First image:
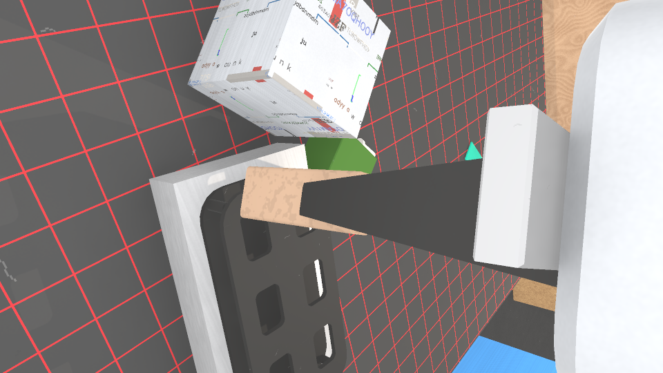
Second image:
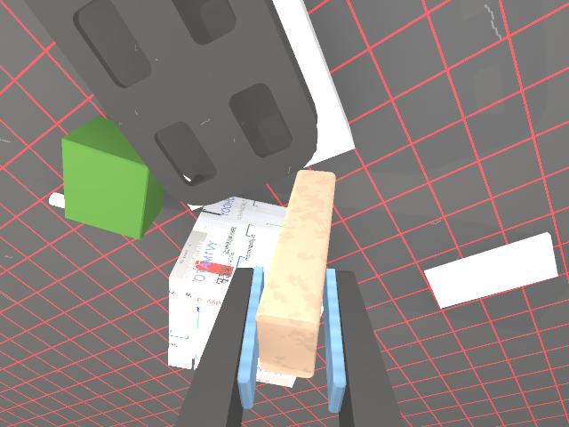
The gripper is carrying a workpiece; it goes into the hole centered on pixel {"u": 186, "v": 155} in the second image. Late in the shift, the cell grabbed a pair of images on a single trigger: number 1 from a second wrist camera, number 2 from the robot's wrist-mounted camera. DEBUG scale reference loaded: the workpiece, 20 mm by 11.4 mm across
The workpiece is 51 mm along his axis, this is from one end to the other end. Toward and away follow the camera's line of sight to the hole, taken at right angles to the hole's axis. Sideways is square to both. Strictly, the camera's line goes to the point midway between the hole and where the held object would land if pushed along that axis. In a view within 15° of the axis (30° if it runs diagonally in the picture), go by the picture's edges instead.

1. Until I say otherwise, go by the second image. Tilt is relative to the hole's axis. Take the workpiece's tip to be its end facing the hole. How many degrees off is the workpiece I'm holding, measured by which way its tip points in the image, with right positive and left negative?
5°
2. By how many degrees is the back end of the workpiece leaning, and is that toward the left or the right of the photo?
5°, toward the left.
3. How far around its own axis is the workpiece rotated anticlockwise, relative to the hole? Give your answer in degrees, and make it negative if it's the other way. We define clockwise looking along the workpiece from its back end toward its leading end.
-25
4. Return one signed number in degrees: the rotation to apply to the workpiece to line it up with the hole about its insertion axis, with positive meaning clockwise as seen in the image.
-25
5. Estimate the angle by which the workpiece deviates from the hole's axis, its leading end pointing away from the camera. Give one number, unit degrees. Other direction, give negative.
-5
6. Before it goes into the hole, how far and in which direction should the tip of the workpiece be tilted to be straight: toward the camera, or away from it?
5° away from the camera
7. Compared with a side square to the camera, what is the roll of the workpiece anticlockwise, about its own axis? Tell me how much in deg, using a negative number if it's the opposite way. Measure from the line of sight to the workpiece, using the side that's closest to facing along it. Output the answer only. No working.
6
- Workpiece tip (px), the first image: (253, 193)
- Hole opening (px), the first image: (304, 212)
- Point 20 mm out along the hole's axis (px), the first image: (334, 219)
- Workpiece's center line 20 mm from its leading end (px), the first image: (291, 196)
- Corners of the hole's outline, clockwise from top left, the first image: (290, 195), (311, 186), (317, 229), (297, 239)
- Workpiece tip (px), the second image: (314, 198)
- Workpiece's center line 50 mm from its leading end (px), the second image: (287, 343)
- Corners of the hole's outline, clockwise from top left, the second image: (150, 134), (184, 118), (220, 175), (188, 188)
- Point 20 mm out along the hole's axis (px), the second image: (165, 184)
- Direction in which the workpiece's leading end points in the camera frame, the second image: [0.18, -0.60, 0.78]
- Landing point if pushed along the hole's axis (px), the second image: (314, 174)
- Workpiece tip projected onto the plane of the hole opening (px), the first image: (230, 188)
